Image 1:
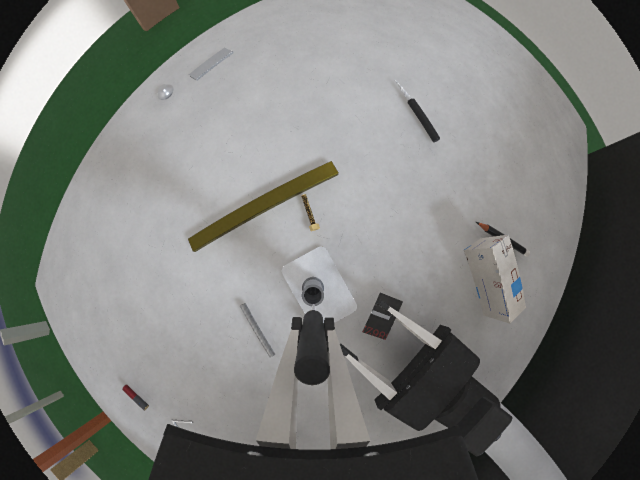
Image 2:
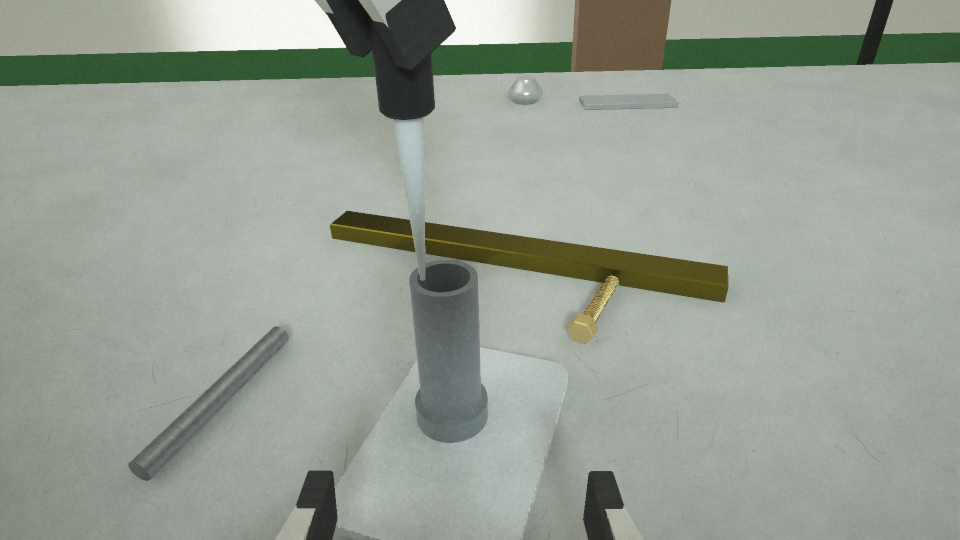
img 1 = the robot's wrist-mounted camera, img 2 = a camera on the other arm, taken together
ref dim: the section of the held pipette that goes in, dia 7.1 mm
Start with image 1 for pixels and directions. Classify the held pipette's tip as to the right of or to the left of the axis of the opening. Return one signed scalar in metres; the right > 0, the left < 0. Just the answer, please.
+0.0006
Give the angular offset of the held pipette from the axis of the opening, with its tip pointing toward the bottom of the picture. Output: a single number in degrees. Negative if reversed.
0
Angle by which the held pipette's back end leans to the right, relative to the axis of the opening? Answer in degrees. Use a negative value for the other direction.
0
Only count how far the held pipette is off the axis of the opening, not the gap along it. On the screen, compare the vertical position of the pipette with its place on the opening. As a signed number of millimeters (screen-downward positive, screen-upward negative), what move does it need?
-7.3 mm
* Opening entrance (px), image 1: [312, 295]
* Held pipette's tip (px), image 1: [313, 304]
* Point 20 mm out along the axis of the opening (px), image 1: [312, 300]
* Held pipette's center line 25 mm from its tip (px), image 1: [313, 312]
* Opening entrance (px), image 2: [443, 277]
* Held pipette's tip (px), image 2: [422, 279]
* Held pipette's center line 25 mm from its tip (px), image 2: [414, 190]
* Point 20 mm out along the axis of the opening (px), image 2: [439, 210]
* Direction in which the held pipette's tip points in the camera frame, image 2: [0.03, 0.86, 0.52]
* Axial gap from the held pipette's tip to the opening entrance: 0.0030 m
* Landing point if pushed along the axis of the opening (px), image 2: [423, 288]
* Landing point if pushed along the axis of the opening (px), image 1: [313, 304]
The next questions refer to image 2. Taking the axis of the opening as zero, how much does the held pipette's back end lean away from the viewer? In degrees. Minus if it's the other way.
0
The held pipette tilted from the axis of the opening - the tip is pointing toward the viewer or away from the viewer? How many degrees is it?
0°
